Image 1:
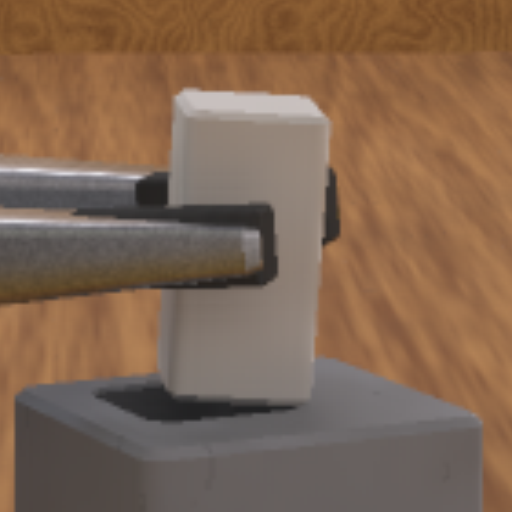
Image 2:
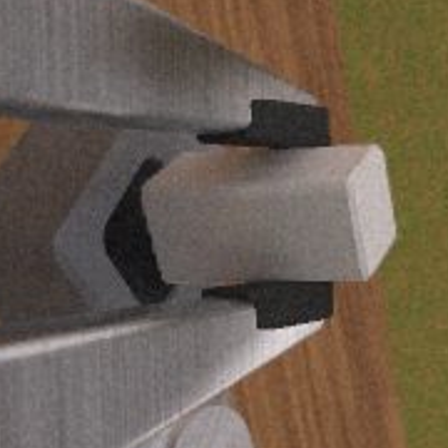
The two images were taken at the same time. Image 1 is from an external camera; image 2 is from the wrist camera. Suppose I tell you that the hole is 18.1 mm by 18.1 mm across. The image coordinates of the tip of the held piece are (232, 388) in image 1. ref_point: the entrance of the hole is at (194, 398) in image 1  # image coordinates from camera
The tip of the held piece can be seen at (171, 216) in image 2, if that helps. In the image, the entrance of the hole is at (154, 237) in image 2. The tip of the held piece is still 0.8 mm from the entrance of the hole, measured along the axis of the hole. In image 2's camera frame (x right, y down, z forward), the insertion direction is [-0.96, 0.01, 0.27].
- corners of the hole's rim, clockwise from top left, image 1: (85, 390), (229, 375), (306, 407), (157, 423)
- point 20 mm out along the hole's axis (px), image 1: (194, 220)
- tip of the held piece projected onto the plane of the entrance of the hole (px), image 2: (167, 216)
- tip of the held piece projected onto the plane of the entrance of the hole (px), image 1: (232, 395)
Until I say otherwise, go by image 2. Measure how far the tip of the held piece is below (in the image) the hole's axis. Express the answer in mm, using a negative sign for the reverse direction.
-3
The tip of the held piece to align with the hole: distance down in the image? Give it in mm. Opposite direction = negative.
+3
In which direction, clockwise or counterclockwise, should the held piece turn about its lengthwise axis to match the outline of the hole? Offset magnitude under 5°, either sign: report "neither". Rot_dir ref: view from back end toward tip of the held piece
counterclockwise
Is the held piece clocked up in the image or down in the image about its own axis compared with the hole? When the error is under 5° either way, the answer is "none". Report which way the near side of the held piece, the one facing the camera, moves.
up
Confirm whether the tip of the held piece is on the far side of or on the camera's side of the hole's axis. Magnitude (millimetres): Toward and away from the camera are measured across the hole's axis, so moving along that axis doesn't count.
far side, 3 mm
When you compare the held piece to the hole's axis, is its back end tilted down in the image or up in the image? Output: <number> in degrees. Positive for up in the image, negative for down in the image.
0
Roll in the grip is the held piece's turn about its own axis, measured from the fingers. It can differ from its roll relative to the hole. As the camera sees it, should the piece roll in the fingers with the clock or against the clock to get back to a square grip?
with the clock
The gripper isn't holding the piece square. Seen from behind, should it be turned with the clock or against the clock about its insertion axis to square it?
It should be turned with the clock.
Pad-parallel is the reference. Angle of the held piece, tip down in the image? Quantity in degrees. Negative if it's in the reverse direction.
+1
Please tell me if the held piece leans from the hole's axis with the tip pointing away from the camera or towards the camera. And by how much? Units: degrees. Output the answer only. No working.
towards, 4°
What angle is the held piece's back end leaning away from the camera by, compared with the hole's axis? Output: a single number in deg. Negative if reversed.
+4
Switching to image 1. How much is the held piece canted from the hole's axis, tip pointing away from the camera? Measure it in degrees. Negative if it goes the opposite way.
+1
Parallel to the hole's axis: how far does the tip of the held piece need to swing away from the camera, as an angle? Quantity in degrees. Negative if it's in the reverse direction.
-1
